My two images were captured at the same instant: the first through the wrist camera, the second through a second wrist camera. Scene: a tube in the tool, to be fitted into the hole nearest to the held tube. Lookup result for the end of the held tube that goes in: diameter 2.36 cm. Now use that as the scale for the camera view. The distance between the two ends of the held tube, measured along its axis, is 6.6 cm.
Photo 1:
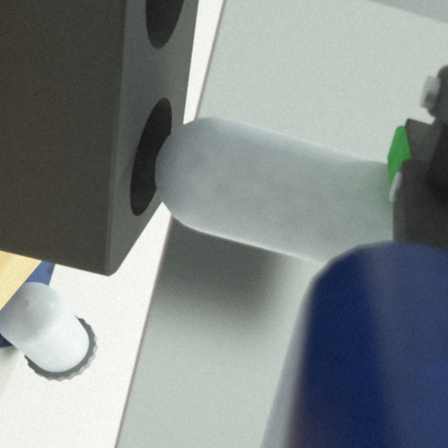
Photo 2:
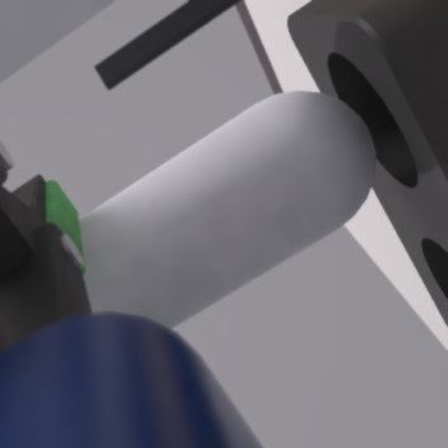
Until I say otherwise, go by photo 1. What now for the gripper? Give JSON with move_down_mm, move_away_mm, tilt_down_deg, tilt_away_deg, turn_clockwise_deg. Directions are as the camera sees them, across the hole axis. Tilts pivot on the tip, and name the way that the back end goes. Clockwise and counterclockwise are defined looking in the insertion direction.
{"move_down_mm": -0.1, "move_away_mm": 0.0, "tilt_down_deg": -1, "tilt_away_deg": 1, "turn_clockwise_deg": 0}
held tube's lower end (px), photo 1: (159, 159)
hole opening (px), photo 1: (152, 157)
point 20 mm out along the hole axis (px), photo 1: (250, 183)
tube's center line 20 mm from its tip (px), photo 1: (256, 186)
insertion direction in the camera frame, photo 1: [-0.96, -0.25, -0.10]
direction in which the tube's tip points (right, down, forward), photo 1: [-0.96, -0.26, -0.08]
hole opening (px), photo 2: (371, 121)
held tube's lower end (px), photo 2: (361, 125)
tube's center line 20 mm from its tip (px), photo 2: (247, 197)
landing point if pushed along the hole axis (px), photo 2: (370, 120)
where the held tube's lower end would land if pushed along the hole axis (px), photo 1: (152, 157)
